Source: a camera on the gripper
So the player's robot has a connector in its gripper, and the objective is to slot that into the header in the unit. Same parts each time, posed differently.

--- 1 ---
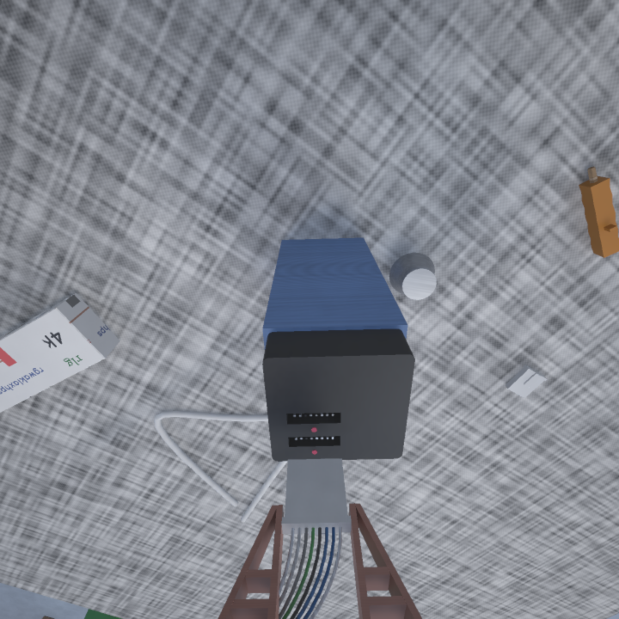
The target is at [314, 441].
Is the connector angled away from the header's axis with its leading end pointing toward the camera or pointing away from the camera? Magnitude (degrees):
0°
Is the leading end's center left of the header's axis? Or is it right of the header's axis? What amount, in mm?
0.0 mm
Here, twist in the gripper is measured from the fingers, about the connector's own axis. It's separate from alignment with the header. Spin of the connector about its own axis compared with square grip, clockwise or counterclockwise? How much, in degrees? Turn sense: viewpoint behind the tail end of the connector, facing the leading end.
0°
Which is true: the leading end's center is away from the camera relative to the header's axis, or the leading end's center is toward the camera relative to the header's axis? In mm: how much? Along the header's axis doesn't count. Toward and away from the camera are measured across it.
0.0 mm
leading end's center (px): [314, 462]
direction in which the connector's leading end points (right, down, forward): [-0.01, -0.46, 0.89]

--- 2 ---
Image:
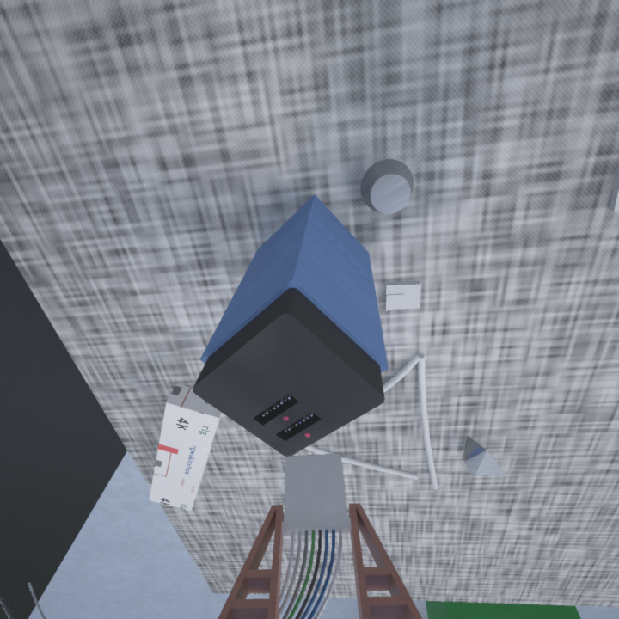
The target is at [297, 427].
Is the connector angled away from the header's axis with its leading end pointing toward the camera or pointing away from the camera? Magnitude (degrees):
6° toward
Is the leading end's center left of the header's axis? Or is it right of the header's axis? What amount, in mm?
6.8 mm right
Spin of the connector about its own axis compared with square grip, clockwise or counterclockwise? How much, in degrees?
1° counterclockwise
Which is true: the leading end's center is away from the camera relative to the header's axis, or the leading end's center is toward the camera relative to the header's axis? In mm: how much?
0.7 mm away
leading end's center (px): [313, 457]
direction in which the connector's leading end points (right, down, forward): [-0.03, -0.61, 0.79]

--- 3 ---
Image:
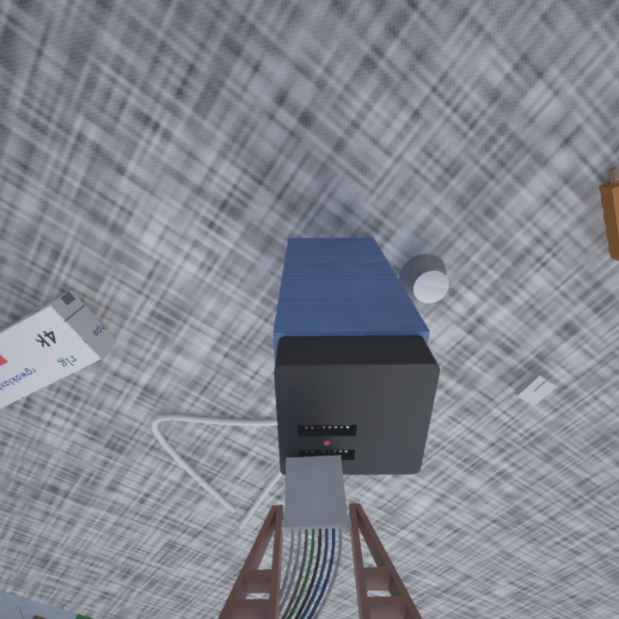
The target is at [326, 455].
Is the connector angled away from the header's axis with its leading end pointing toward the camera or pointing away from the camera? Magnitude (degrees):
6° toward
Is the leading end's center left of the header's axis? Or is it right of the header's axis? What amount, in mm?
4.7 mm left
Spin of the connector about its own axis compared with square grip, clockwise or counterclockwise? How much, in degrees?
1° counterclockwise
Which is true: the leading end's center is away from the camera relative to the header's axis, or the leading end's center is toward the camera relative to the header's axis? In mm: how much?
1.5 mm away
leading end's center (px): [313, 459]
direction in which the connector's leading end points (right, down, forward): [-0.03, -0.55, 0.84]

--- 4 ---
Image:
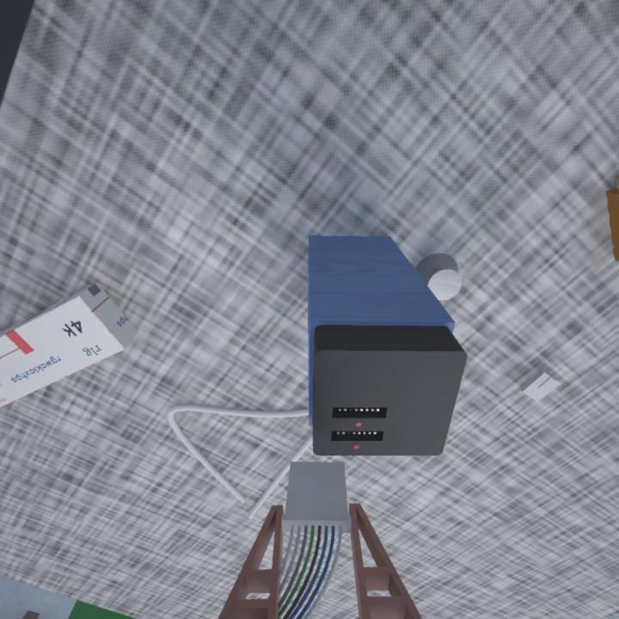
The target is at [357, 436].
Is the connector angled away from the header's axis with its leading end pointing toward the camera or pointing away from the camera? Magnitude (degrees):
6° away
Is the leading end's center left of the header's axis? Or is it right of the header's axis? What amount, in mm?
15.6 mm left
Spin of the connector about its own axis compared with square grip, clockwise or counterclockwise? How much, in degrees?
0°
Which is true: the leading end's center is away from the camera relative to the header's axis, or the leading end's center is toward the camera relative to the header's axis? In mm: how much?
1.9 mm away
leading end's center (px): [317, 466]
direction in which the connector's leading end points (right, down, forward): [0.03, -0.37, 0.93]
